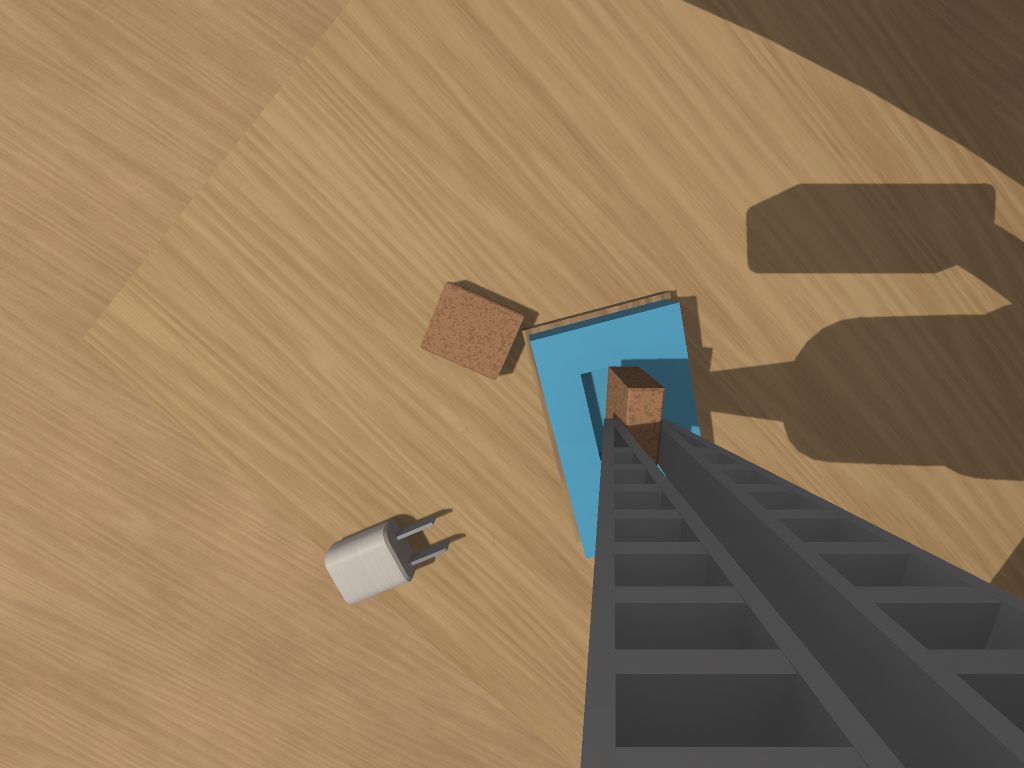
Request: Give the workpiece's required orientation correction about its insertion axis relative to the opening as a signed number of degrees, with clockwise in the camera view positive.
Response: -15°
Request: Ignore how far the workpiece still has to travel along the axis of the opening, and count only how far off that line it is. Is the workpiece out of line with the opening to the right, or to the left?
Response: right
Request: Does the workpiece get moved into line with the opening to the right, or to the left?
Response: left
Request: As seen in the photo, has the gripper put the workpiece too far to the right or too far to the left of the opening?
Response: It has put it too far to the right.
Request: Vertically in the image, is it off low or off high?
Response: High
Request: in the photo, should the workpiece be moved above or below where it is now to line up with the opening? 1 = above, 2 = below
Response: 2
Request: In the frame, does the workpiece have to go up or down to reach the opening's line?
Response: It has to go down in the frame.
